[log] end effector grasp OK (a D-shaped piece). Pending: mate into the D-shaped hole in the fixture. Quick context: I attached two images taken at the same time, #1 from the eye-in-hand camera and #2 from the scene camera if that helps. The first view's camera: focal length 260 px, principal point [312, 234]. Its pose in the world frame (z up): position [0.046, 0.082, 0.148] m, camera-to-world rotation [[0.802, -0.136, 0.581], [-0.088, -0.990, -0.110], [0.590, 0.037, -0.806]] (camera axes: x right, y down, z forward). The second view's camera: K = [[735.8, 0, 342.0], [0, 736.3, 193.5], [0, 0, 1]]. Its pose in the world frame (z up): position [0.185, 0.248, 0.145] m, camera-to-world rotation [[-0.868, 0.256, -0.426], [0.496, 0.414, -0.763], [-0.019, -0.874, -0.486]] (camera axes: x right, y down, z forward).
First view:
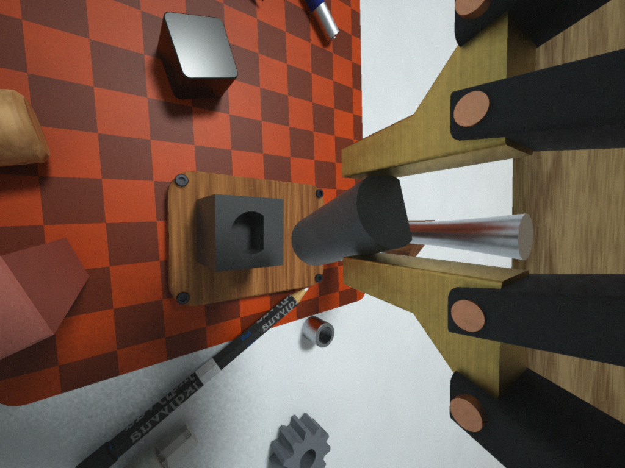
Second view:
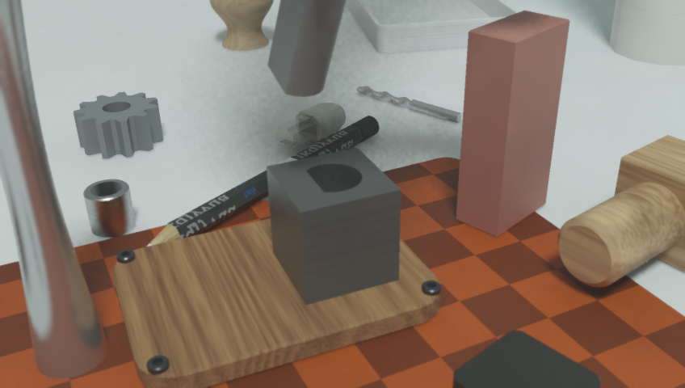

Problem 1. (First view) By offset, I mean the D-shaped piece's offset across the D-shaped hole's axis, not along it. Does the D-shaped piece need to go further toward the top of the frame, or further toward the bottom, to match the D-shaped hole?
Further toward the top
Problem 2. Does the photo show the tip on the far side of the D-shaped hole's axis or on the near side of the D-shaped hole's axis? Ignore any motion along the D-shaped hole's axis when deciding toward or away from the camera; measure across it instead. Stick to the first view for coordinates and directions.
Far side
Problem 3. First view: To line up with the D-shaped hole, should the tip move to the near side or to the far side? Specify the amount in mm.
Near side, 10 mm
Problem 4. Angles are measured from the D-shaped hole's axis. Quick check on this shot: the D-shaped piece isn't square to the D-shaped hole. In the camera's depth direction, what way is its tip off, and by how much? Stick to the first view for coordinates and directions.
Away from the camera, 11°
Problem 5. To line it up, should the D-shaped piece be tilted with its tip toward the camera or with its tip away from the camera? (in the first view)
Tilt it 11° with its tip toward the camera.
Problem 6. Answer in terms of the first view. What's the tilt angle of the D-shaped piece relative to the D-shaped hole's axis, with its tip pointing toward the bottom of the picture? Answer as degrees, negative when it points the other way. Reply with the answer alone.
13
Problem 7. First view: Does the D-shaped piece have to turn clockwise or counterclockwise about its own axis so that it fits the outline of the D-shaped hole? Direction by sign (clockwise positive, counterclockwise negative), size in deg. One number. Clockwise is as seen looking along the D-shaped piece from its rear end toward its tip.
2
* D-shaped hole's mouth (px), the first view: [252, 232]
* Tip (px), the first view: [314, 240]
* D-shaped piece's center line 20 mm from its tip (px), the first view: [344, 228]
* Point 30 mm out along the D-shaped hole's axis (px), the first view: [287, 235]
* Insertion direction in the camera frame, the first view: [-0.59, -0.04, 0.81]
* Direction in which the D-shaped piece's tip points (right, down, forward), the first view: [-0.43, 0.21, 0.88]
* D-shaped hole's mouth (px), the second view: [331, 177]
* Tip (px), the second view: [293, 79]
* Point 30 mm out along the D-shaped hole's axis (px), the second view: [328, 84]
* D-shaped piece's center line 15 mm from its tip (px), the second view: [303, 31]
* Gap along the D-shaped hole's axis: 33 mm
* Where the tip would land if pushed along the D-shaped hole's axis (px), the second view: [298, 181]
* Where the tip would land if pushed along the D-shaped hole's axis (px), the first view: [272, 236]
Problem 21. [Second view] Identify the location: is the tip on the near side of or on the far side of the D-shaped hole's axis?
Near side
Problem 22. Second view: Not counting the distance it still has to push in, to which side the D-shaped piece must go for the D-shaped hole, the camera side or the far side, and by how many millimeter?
To the far side, 2 mm.
